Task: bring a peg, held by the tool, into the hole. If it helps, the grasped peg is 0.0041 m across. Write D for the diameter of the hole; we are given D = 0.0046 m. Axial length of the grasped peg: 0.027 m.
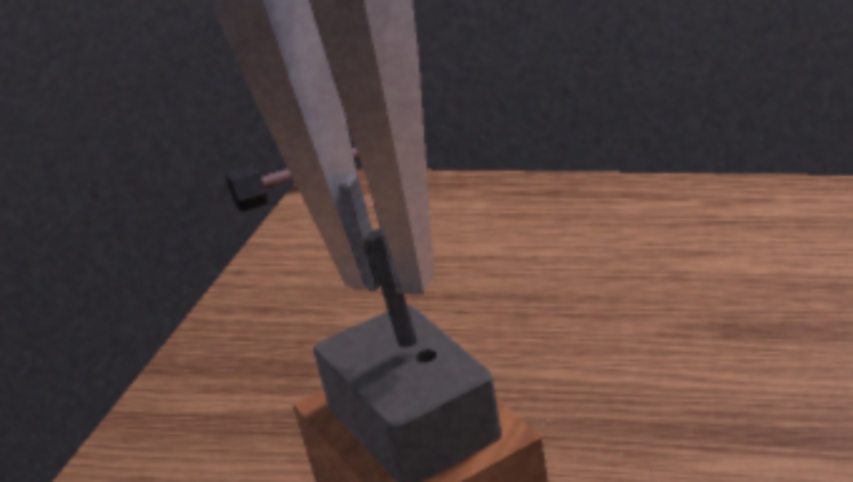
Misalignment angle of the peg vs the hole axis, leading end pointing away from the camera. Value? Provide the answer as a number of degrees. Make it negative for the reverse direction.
0.5
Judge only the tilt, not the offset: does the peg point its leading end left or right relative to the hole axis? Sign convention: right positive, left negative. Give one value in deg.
3.6
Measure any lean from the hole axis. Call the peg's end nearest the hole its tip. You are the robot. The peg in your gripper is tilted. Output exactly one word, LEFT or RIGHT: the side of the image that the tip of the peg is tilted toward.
RIGHT
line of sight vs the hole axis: 54.6°
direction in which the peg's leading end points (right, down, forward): [0.12, 0.82, 0.55]
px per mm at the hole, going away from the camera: 2.8
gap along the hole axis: 3.1 mm
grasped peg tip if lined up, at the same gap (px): [423, 344]
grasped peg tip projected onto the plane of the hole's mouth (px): [410, 354]
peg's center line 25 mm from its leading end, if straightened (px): [385, 239]
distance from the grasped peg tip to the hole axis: 3.6 mm
